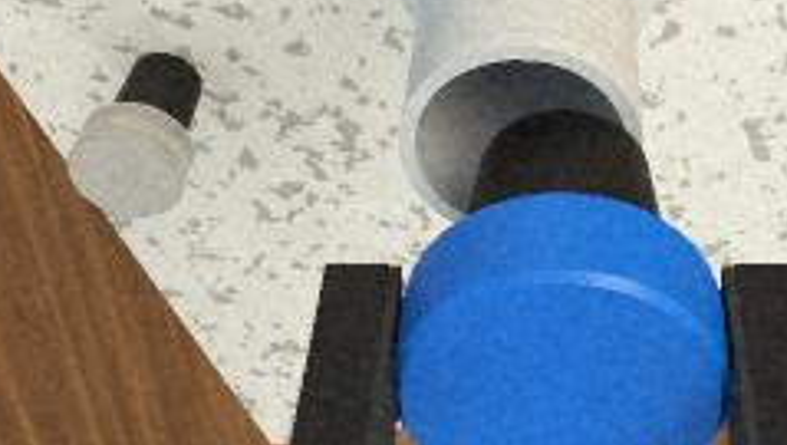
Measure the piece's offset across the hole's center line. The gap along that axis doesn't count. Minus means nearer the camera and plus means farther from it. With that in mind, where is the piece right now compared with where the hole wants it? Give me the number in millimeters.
+5 mm

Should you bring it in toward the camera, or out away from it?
In toward the camera

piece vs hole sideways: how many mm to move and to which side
6 mm, left
